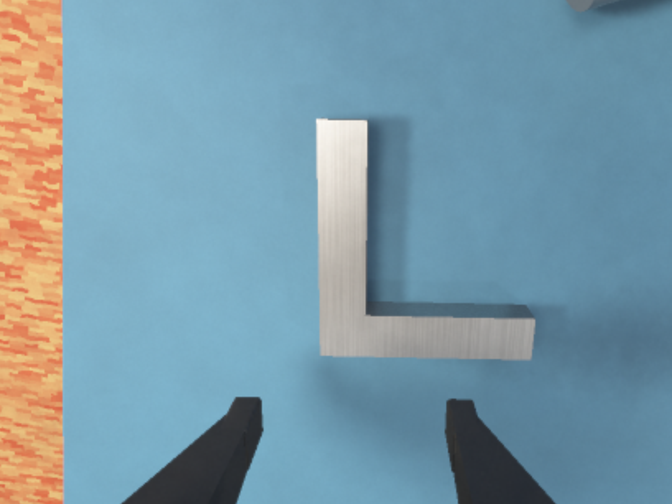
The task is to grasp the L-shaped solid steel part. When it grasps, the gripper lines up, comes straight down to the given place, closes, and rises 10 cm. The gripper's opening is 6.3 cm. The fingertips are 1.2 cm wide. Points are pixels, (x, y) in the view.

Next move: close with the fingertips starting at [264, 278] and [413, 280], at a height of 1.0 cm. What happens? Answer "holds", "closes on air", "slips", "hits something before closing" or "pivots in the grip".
holds
